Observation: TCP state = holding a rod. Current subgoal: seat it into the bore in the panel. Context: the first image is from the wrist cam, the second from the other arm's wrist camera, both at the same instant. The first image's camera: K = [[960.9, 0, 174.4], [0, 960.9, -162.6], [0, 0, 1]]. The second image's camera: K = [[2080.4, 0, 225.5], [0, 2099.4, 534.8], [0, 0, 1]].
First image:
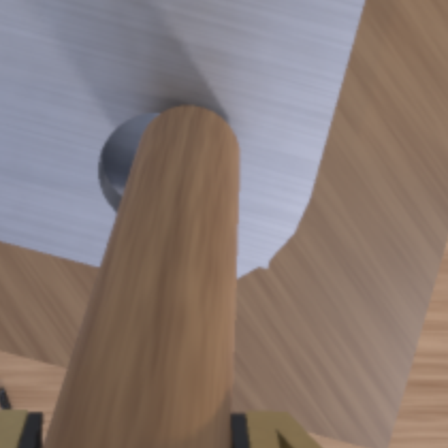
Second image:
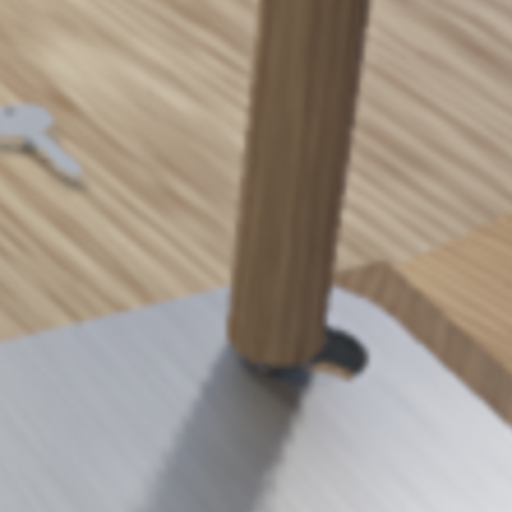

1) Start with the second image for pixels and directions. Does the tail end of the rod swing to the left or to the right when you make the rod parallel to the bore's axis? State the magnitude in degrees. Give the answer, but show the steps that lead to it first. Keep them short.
Leading end at [274, 340]
50 mm back along its center line: [307, 61]
If it were straight, that would be at [287, 53]
The difference has a component of 21.1 px to the right
At about 6.71 px/mm, that's 21.1 / 6.71 = 3.1 mm
Its tail end leans asin(3.1 / 50) = 4° that way, so its leading end points to the left
Answer: left, 4 deg
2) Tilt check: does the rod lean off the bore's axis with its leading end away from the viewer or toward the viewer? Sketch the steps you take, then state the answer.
If it were straight, the rod would be seen about 58° from end-on
It's seen about 56° from end-on
Its tail end leans 58 - 56 = 2° toward the viewer, so its leading end points away from the viewer
Answer: away
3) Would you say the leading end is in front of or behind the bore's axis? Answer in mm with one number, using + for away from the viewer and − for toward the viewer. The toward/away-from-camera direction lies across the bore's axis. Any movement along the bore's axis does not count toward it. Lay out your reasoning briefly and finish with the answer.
The second image: leading end at [274, 340], bore at [311, 354]
The first image: leading end at [189, 153], bore at [156, 170]
Let g be the gap along the axis, d the offset away from the second image's camera, and s the offset to the right in the second image
s ≈ -6.1 mm
In the second image it looks 2.0 mm out along the axis: 0.85 g + 0.53 d + 0.01 s = 2.0
In the first image it looks 5.1 mm across the axis (right is positive): 0.75 d - 0.67 s = 5.1
Solving: g = 1.6 mm, d = 1.4 mm
Answer: 1.4
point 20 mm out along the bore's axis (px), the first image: [153, 225]
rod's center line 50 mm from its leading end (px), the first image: [159, 329]
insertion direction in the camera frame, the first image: [0.01, -0.04, 1.00]
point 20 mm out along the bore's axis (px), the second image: [317, 246]
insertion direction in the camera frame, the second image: [-0.02, 0.80, 0.61]
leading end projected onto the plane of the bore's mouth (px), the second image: [274, 348]
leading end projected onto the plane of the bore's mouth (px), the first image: [189, 150]
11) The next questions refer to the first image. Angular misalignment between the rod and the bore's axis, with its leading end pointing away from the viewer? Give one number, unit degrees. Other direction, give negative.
-1
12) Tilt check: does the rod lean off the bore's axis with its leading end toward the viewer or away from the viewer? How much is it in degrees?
toward, 1 deg
